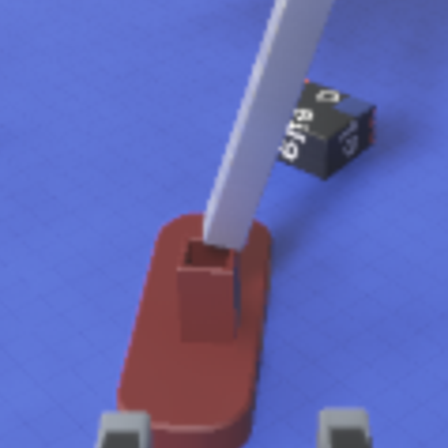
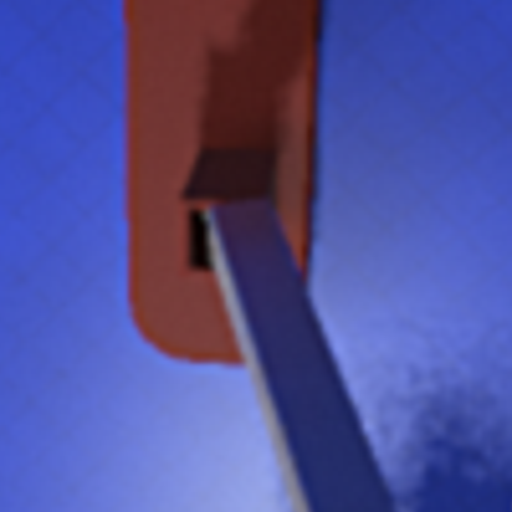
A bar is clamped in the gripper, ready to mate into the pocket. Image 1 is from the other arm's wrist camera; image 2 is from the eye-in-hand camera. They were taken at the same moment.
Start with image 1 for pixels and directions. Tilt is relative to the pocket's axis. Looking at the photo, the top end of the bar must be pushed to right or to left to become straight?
left

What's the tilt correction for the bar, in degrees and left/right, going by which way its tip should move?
15° right

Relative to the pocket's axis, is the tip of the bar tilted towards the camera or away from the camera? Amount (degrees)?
Away, 8°

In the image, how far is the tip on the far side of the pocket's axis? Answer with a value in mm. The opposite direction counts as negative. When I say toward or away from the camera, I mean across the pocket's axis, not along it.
+3.2

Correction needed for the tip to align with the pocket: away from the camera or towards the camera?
Towards

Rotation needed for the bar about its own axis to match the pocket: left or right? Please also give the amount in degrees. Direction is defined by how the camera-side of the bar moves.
Left, 5°

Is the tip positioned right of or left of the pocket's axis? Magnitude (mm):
Right, 4.0 mm
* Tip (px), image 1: [223, 232]
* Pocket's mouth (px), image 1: [208, 252]
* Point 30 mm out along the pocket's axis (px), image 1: [203, 148]
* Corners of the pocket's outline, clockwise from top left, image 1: [189, 239], [231, 241], [227, 267], [184, 265]
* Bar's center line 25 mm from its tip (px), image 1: [250, 156]
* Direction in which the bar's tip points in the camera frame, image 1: [-0.24, 0.70, 0.68]
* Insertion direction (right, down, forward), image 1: [0.03, 0.81, 0.59]
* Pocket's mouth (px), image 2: [222, 240]
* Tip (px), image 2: [241, 229]
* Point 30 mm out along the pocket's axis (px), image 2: [196, 329]
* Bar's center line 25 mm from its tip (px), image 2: [273, 318]
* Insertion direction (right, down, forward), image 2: [0.00, -0.54, 0.84]
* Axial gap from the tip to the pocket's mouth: 3.6 mm
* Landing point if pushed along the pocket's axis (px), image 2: [244, 220]
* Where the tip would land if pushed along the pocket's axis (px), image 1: [224, 244]
